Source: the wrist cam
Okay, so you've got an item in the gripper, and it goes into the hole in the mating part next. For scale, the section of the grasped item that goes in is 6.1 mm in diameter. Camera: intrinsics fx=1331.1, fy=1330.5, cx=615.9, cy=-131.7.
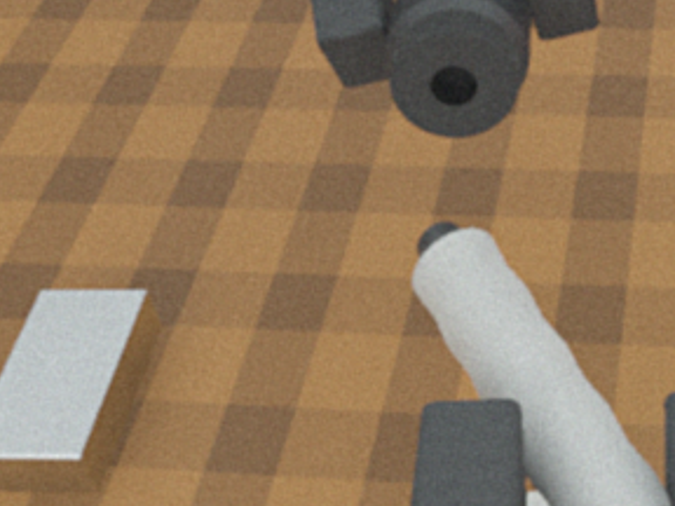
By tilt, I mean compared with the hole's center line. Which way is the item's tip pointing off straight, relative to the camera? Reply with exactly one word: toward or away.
toward
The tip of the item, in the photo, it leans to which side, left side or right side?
left
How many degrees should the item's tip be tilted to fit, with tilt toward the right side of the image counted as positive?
29°
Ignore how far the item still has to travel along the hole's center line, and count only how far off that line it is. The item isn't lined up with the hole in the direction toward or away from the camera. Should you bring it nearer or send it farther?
Nearer
